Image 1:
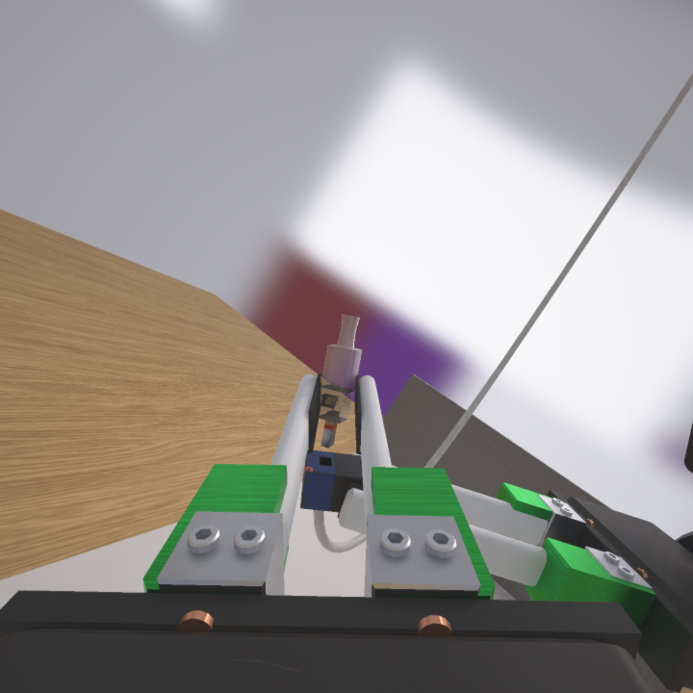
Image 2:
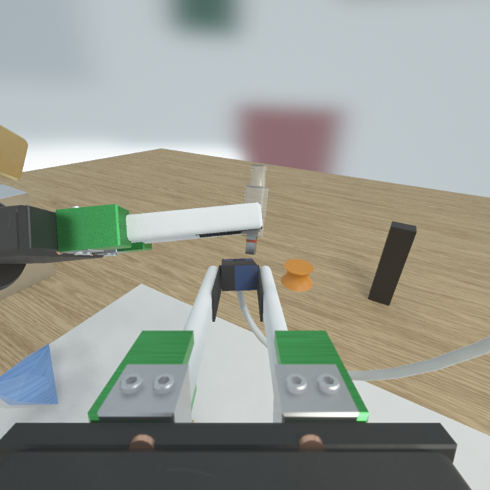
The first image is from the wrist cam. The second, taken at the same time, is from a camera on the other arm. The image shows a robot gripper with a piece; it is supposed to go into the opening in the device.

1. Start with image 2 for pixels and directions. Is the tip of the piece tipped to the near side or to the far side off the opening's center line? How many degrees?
far side, 2 degrees

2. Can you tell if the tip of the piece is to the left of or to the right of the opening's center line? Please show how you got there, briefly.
Tip at (250, 254), opening at (238, 259)
Gap along the axis ≈ 3.8 mm
Pushed straight in, it lands at (250, 259)
Its miss has a component of 11.7 px right
Scale that way ≈ 1.46 px/mm
Offset = 11.7 / 1.46 = 8.0 mm
=> right

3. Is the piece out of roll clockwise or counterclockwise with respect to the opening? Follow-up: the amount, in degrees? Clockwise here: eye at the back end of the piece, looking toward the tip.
clockwise, 24 degrees

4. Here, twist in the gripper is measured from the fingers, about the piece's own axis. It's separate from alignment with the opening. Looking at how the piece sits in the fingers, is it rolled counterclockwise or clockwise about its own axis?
clockwise

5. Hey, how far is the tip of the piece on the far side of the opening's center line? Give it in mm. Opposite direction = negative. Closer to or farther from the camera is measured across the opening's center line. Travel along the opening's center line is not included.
0.3
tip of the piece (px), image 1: (327, 445)
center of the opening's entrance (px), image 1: (325, 461)
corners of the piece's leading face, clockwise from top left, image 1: (320, 446), (326, 442), (333, 444), (328, 448)
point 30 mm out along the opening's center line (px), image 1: (335, 395)
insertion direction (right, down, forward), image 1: [-0.15, 0.97, 0.16]
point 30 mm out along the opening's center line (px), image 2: (238, 215)
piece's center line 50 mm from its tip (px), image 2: (257, 179)
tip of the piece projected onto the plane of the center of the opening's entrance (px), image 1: (326, 453)

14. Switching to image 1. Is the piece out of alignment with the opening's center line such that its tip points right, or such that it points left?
left

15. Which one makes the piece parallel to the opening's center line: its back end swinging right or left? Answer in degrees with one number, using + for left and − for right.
2

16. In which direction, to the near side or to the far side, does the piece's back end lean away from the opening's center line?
far side

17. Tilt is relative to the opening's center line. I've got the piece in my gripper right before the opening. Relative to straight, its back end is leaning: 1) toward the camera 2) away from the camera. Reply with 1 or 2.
2
